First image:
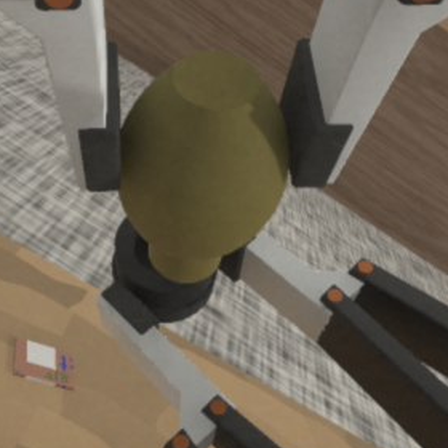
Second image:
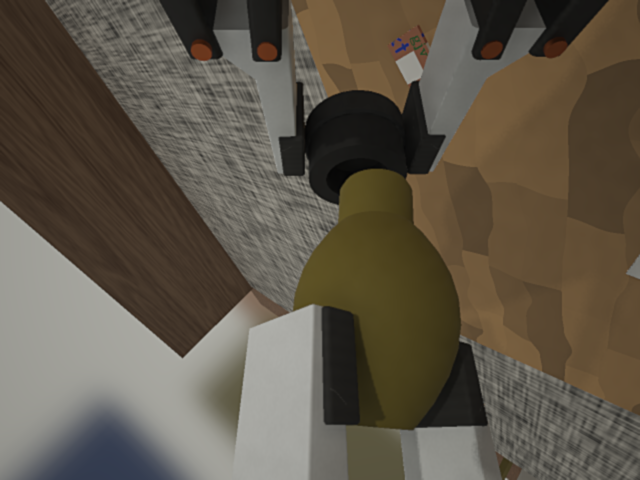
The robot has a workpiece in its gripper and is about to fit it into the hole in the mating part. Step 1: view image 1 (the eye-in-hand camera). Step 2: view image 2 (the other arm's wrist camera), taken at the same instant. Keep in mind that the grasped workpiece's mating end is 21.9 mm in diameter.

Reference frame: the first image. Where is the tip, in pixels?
(184, 255)
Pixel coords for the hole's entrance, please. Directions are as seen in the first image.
(166, 244)
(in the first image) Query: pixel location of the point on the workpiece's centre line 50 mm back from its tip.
(206, 133)
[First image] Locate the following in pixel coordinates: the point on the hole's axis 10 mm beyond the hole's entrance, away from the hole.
(167, 228)
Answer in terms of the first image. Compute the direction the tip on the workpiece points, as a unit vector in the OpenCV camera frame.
[-0.04, 0.52, 0.85]
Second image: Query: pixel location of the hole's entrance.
(357, 179)
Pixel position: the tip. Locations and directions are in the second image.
(375, 188)
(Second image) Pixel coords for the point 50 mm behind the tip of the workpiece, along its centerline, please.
(373, 357)
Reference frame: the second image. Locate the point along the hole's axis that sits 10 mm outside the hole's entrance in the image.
(359, 202)
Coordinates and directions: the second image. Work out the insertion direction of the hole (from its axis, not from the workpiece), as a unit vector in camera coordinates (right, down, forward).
[-0.02, -0.87, 0.48]
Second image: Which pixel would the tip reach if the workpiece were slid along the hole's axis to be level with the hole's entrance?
(372, 157)
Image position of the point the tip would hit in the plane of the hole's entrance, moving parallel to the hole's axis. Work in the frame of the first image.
(181, 273)
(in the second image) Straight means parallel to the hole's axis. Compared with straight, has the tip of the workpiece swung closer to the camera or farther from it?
closer
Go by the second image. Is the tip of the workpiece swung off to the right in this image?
Yes.
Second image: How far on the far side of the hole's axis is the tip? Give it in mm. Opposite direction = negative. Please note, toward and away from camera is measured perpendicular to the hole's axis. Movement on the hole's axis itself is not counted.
-10.4
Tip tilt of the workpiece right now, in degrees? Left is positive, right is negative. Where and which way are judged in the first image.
+2°
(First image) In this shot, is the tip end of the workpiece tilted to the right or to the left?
It's tilted to the left.
